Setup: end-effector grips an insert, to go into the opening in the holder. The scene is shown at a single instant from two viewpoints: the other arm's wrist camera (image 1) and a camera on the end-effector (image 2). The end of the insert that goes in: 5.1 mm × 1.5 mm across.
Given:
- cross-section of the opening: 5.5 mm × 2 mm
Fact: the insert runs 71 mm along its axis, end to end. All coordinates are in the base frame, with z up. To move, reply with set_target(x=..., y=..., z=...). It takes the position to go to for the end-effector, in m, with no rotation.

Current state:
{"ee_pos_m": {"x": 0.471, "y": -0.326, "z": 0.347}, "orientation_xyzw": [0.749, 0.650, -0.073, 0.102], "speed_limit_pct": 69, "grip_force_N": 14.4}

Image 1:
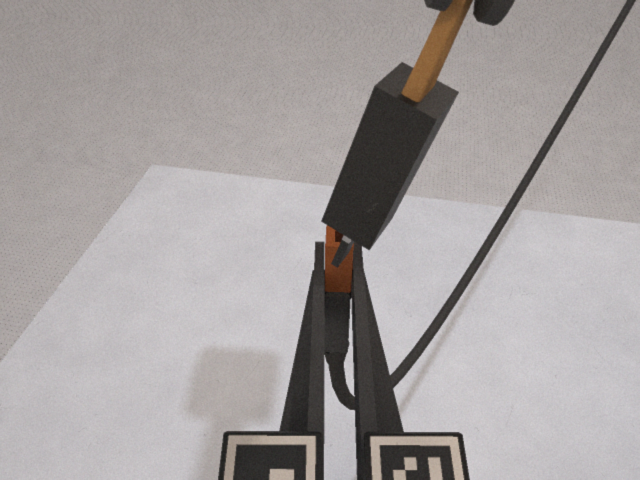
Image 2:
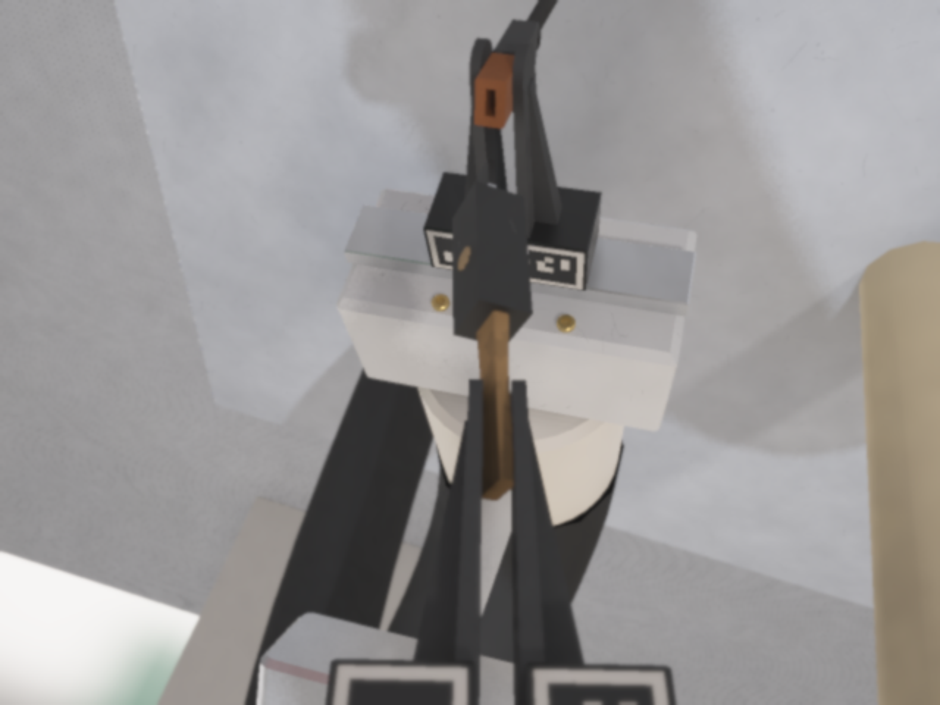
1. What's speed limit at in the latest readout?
69%
